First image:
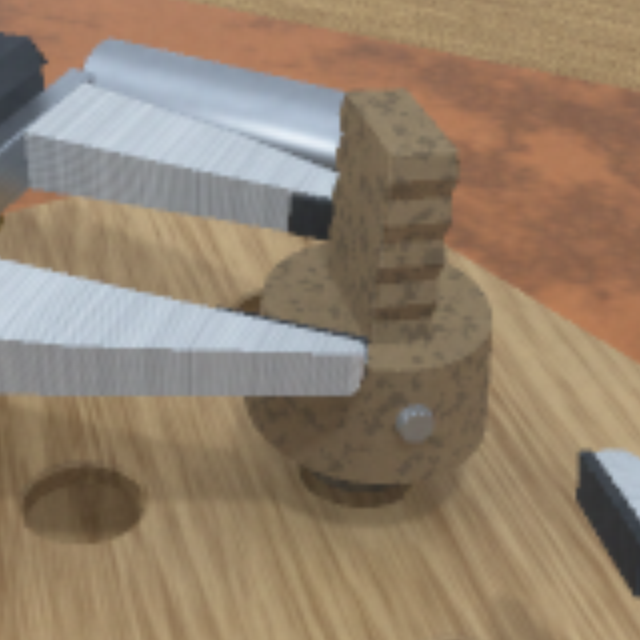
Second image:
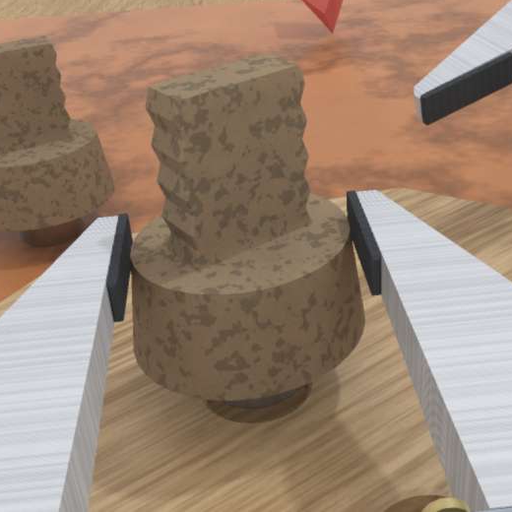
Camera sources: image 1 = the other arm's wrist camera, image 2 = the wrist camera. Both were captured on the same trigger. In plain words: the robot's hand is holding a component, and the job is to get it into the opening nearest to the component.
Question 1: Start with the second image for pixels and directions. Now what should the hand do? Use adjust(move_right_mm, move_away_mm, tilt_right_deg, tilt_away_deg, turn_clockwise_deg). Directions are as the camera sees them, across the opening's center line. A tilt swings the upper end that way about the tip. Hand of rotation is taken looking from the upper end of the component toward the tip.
adjust(0.0, 0.0, 0, 0, 0)
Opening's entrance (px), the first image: (357, 467)
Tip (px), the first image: (358, 458)
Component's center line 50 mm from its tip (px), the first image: (386, 225)
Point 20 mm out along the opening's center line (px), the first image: (367, 384)
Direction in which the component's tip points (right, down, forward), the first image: [-0.06, 0.74, 0.67]
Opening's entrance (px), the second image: (255, 384)
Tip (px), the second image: (255, 375)
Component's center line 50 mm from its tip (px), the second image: (234, 167)
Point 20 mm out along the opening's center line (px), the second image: (248, 309)
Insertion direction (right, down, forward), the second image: [0.08, 0.86, 0.50]
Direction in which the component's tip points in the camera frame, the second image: [0.08, 0.86, 0.50]
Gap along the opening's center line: 2.4 mm
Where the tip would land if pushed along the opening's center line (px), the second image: (255, 384)
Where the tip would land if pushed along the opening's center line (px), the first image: (357, 467)
